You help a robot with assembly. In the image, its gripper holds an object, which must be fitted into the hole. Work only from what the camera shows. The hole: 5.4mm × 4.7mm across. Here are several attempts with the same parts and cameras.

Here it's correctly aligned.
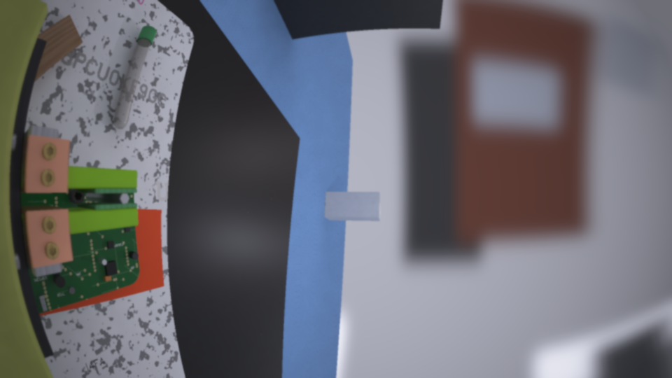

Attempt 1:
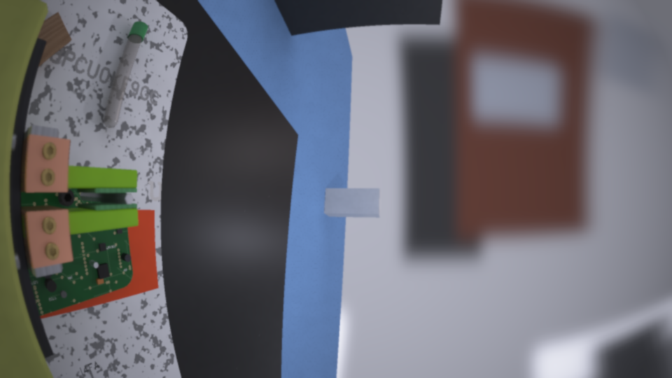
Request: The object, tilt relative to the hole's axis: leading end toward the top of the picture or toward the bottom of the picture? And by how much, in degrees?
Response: 0°

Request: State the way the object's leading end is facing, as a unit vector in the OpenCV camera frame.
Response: [-1.00, -0.02, 0.06]

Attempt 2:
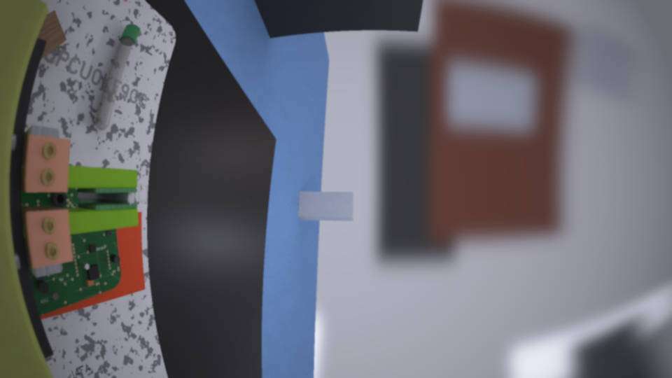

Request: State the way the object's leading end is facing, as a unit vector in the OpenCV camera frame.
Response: [-1.00, -0.01, -0.01]

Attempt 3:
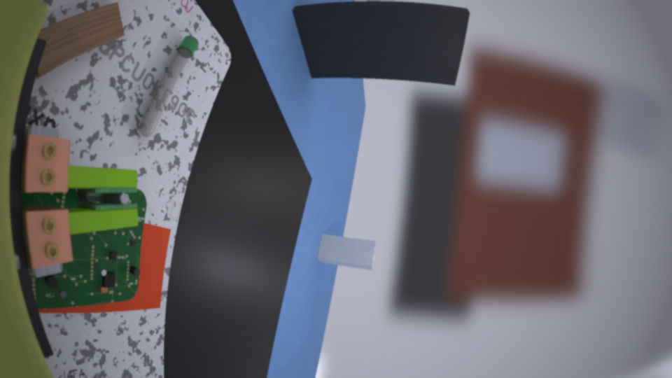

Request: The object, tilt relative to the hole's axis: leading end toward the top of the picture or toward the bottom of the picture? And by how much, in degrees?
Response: Down, 5°

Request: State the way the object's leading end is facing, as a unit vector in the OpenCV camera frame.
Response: [-0.98, 0.00, 0.21]

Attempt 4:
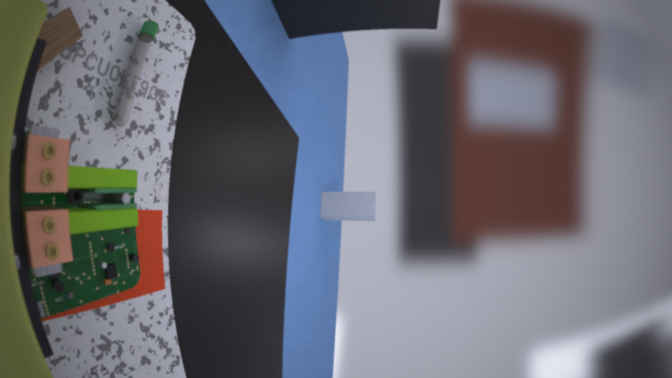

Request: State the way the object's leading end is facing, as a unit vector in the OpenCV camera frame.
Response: [-0.99, 0.00, 0.16]

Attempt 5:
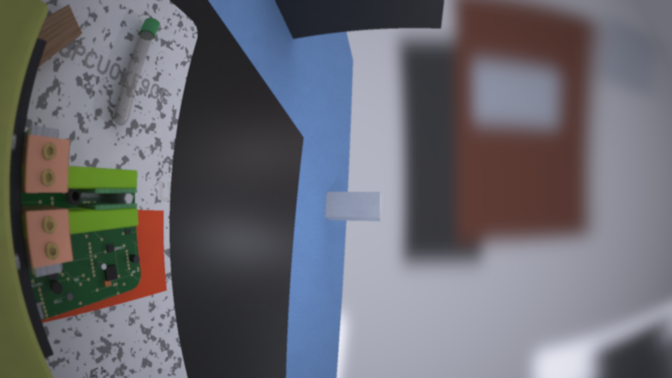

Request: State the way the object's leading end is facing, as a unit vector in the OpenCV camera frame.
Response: [-1.00, 0.00, 0.08]

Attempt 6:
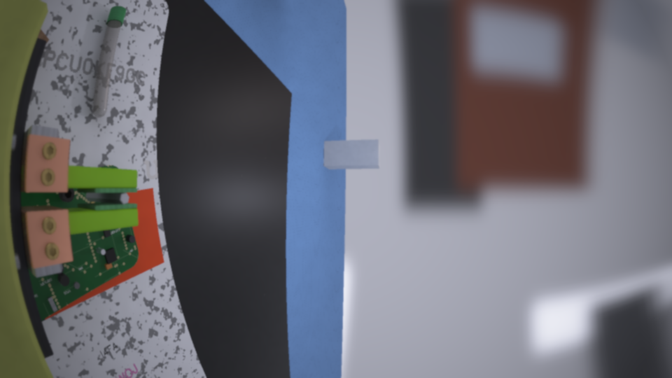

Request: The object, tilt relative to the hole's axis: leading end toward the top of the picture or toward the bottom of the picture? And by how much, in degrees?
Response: 0°

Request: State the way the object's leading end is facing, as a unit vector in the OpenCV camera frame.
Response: [-0.98, 0.00, 0.21]

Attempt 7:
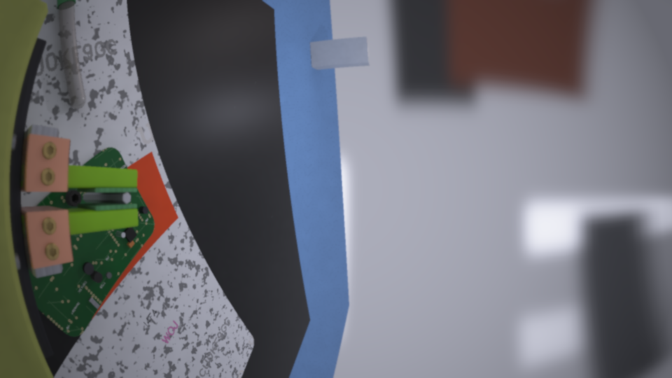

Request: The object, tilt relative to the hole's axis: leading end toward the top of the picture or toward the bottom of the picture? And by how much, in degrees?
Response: Down, 1°

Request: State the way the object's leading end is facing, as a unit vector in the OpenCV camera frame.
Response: [-0.99, 0.02, 0.14]
